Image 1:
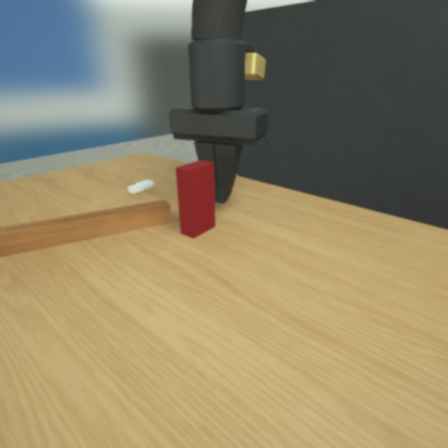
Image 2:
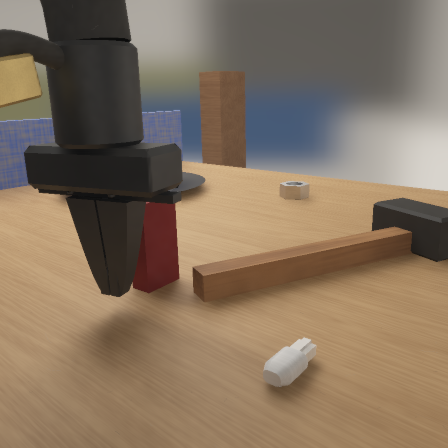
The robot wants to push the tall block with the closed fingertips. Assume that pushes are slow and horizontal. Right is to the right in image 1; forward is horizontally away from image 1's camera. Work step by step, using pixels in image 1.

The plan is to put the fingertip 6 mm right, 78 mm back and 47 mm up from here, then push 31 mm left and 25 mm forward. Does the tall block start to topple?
Center of mass: [196, 199]
Path: [224, 184] to [193, 177]
The push is 62 mm up, and the edge of the base is 10 mm past the center of mass.
Tipping takes table friction over about 0.2, and most tables have more.
Answer: Yes.
